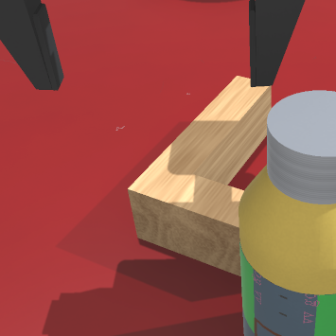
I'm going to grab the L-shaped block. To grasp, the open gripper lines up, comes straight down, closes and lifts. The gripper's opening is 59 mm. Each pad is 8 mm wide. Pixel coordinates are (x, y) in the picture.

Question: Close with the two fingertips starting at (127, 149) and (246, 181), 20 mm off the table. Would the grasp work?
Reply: Yes
